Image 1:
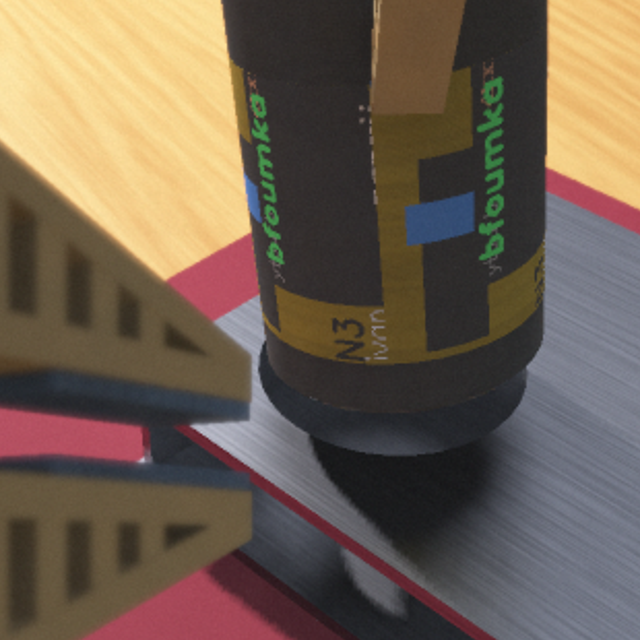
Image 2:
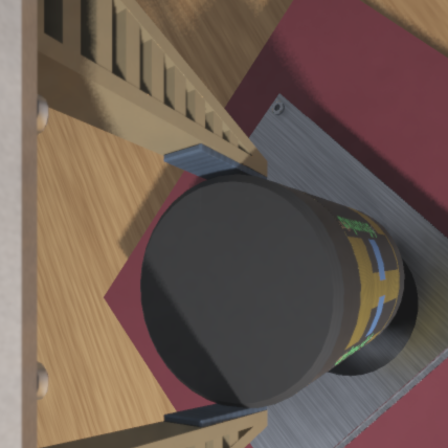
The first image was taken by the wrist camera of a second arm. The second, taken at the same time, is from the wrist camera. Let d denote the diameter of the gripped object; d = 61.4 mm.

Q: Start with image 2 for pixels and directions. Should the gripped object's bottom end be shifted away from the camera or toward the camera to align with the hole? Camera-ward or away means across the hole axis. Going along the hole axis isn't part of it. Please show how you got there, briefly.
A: Image 2: leading end at [330, 280], hole at [345, 305]
Image 1: leading end at [403, 343], hole at [391, 365]
Let g be the gap along the axis, d the offset away from image 2's camera, and s the offset downward in image 2
s ≈ -9.9 mm
In image 2 it looks 7.7 mm out along the axis: 0.39 g + 0.92 d + 0.06 s = 7.7
In image 1 it looks 5.0 mm out along the axis: 0.78 g - 0.04 d + 0.62 s = 5.0
Solving: g = 14.4 mm, d = 2.9 mm
So: toward
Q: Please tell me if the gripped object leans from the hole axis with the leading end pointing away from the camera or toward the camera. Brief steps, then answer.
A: Leading end at [330, 280]
50 mm back along its center line: [284, 287]
If it were straight, that would be at [268, 267]
The difference has a component of 17.6 px toward the camera
At about 2.53 px/mm, that's 17.6 / 2.53 = 7.0 mm
Its back end leans asin(7.0 / 50) = 8° that way, so its leading end points away from the camera
So: away
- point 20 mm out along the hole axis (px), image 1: [397, 295]
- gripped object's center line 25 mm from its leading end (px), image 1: [397, 241]
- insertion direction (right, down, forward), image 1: [0.03, 0.68, 0.73]
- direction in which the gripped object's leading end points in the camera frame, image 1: [0.14, 0.78, 0.61]
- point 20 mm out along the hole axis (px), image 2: [327, 303]
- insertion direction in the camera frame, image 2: [0.56, 0.00, 0.83]
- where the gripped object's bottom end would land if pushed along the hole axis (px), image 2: [344, 283]
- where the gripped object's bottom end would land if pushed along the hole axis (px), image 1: [398, 392]
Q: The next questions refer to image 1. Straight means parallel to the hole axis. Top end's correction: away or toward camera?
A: toward
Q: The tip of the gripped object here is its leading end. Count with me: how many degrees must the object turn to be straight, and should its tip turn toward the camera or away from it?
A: 7 degrees, away from the camera.
